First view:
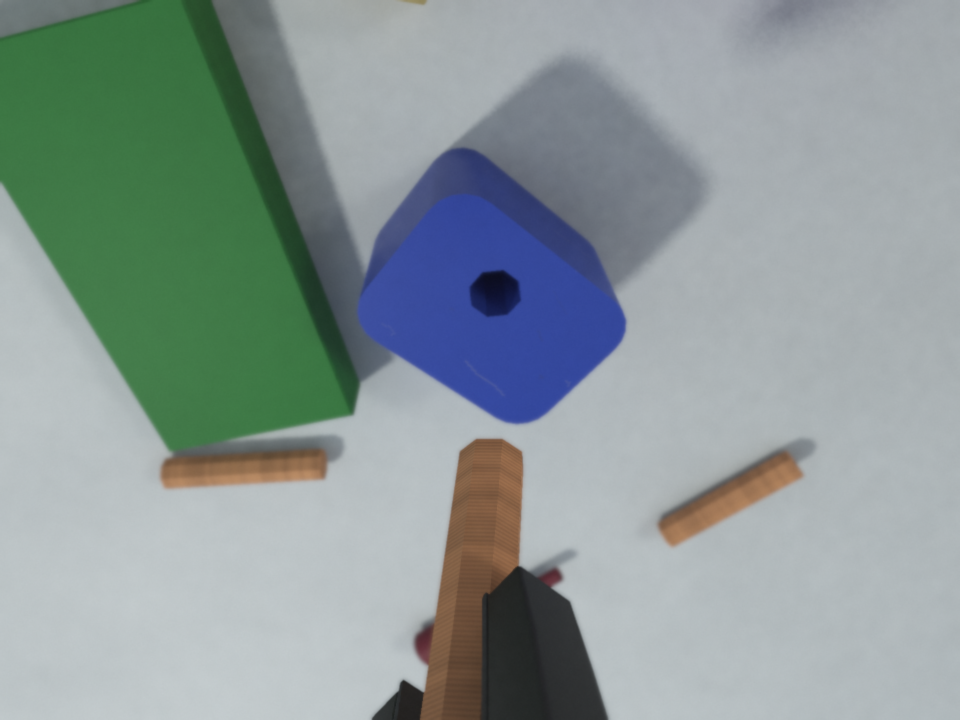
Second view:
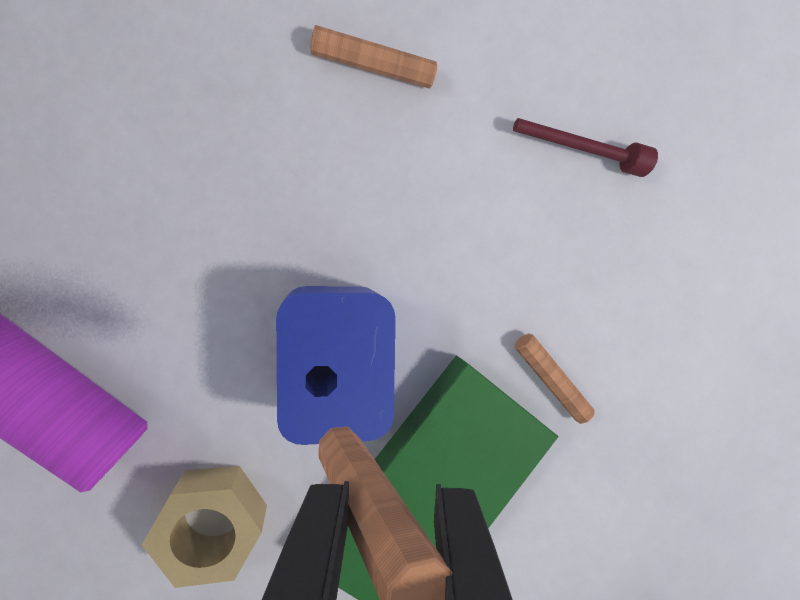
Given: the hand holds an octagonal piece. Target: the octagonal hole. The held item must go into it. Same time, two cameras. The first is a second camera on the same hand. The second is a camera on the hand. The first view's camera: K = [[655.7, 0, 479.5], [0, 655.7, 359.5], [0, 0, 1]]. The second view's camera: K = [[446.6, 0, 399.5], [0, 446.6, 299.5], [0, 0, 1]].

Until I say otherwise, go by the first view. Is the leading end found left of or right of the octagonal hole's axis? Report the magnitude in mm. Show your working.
Leading end at (491, 458), octagonal hole at (495, 293)
Gap along the axis ≈ 53.8 mm
Pushed straight in, it lands at (480, 301)
Its miss has a component of 15.3 px left
Scale that way ≈ 4.41 px/mm
Offset = 15.3 / 4.41 = 3.5 mm
So: left, 3.5 mm
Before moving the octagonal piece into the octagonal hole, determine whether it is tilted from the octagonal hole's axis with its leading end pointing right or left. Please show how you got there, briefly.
Leading end at (491, 458)
30 mm back along its center line: (474, 641)
If it were straight, that would be at (503, 624)
The difference has a component of 31.9 px left
At about 8.21 px/mm, that's 31.9 / 8.21 = 3.9 mm
Its tail end leans asin(3.9 / 30) = 7° that way, so its leading end points right
So: right
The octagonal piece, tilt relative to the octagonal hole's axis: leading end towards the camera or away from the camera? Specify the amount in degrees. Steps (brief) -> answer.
Leading end at (491, 458)
30 mm back along its center line: (474, 641)
If it were straight, that would be at (503, 624)
The difference has a component of 18.4 px away from the camera
At about 5.09 px/mm, that's 18.4 / 5.09 = 3.6 mm
Its tail end leans asin(3.6 / 30) = 7° that way, so its leading end points towards the camera
So: towards, 7 degrees
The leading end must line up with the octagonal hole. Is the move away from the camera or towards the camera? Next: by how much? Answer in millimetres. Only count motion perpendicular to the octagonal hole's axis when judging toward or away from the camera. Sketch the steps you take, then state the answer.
The first view: leading end at (491, 458), octagonal hole at (495, 293)
The second view: leading end at (338, 446), octagonal hole at (321, 381)
Let g be the gap along the axis, d the offset away from the first view's camera, and s the offset to the right in the first view
s ≈ -3.5 mm
In the first view it looks 25.7 mm out along the axis: 0.45 g + 0.89 d + 0.02 s = 25.7
In the second view it looks 16.0 mm out along the axis: 0.27 g - 0.65 d - 0.71 s = 16.0
Solving: g = 54.0 mm, d = 1.6 mm
So: towards, 1.6 mm
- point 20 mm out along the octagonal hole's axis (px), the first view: (500, 339)
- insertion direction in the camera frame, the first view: [-0.03, -0.54, 0.84]
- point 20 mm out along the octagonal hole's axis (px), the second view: (322, 398)
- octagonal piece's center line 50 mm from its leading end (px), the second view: (417, 588)
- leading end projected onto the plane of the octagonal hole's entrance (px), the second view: (331, 384)
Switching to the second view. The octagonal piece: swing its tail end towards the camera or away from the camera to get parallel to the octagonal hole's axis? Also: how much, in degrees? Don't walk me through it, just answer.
towards, 1 degree
